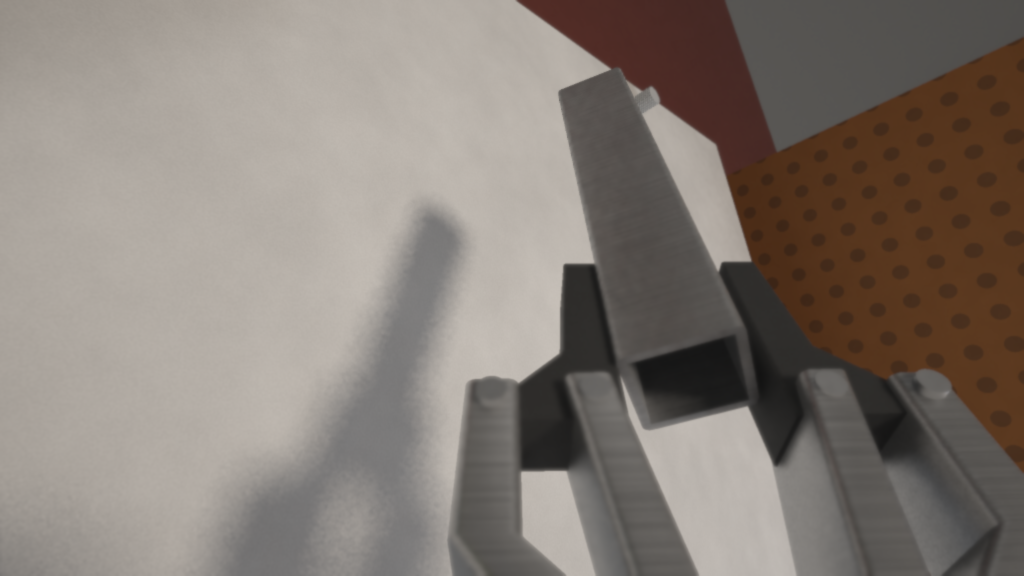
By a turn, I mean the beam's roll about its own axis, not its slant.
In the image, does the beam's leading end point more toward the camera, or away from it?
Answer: Away
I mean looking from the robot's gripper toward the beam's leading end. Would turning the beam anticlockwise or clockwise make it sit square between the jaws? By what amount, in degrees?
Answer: 22 degrees clockwise
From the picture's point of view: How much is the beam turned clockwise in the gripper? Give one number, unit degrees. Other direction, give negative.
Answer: -22
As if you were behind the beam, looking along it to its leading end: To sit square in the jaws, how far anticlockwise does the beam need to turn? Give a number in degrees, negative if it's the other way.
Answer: -22
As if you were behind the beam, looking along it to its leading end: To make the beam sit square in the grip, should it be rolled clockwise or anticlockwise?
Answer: Clockwise
